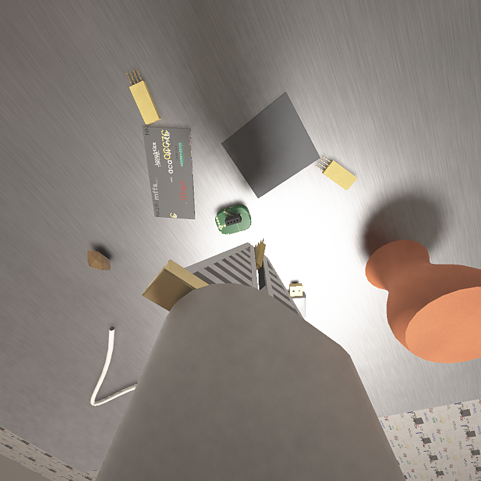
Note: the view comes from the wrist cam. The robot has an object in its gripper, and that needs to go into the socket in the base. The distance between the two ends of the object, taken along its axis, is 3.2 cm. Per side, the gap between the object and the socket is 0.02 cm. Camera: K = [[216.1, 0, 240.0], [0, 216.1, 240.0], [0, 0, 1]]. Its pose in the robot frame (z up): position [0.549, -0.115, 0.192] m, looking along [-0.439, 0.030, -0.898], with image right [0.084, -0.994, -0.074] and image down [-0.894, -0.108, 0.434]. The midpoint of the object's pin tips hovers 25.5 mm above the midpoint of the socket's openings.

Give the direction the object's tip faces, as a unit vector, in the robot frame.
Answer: [0.10, -0.12, -0.99]
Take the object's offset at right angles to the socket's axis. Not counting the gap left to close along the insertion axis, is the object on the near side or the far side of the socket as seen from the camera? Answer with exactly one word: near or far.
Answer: far
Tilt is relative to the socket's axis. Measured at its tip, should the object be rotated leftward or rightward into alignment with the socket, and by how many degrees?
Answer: Leftward, 7°
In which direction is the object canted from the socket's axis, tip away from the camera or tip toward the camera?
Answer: Toward
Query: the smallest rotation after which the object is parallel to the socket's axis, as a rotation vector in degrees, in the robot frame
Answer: [7, 6, 0]
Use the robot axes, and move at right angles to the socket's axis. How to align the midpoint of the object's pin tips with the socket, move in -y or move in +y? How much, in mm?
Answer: +y, 22 mm
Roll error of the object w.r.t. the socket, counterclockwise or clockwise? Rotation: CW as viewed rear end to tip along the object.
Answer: Counterclockwise
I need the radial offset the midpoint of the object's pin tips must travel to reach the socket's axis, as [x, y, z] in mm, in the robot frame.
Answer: [2.7, 21.7, 0.0]
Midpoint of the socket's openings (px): (232, 221)
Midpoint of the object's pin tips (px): (259, 241)
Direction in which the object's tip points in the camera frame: [0.20, -0.50, 0.84]
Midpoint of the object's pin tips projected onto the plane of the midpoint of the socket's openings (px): (259, 227)
